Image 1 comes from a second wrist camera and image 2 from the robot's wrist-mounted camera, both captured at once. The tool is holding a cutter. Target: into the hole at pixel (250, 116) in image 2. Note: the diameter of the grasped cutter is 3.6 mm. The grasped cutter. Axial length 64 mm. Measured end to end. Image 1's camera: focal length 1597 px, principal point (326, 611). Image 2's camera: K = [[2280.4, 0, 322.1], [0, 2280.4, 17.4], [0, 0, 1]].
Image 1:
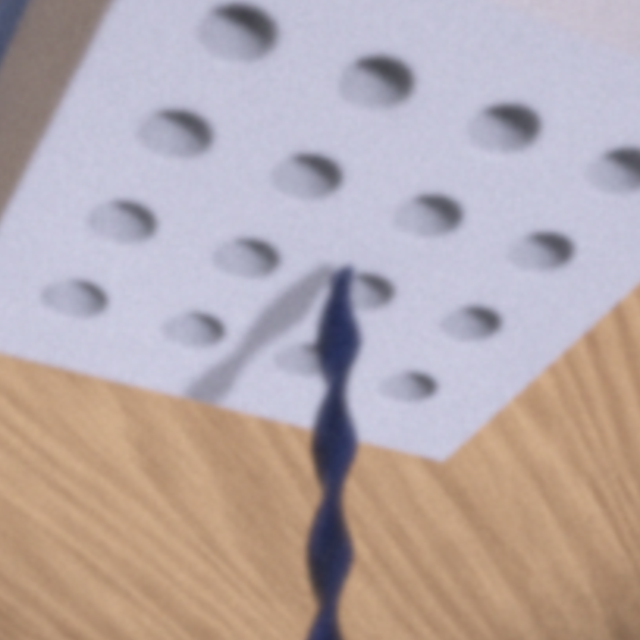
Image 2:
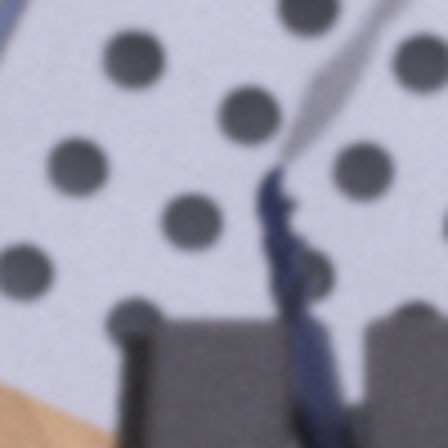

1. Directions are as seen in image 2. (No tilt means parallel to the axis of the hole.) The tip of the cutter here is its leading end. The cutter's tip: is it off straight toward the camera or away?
Away, by 4°.

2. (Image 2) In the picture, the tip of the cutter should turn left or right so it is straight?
right

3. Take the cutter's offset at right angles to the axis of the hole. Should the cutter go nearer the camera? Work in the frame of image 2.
Yes

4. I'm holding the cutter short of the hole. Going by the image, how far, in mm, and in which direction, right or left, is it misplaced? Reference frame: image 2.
2.3 mm, right

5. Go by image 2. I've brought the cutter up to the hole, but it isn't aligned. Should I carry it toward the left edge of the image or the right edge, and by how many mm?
The left edge, 2.3 mm

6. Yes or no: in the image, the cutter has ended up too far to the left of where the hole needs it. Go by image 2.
No
